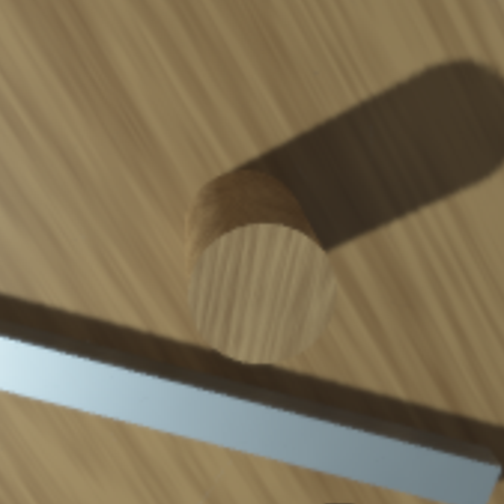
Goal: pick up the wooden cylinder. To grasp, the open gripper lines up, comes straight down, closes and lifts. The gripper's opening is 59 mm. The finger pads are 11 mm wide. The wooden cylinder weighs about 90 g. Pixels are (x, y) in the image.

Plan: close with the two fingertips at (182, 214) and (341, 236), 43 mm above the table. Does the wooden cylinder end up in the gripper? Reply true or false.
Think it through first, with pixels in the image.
Way in: clear.
The fingers overlap it by 35 mm from their tips.
Width at the pads: 45 mm
Once gripped, the pads press on it about 20° from head-on.
Weight: about 90 g
Center of mass: (252, 257), 14 mm horizontally from the middle of where it's gripped
The pads can hold that.
Answer: true
